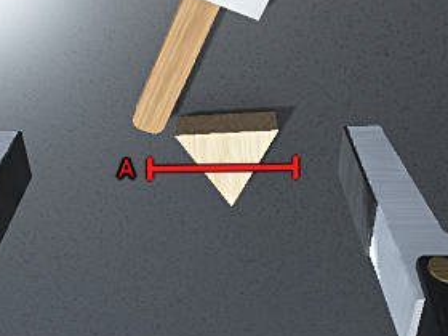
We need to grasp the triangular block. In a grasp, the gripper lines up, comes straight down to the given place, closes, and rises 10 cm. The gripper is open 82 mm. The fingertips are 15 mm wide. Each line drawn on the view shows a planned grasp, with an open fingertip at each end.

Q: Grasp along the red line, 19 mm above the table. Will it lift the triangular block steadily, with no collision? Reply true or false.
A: false
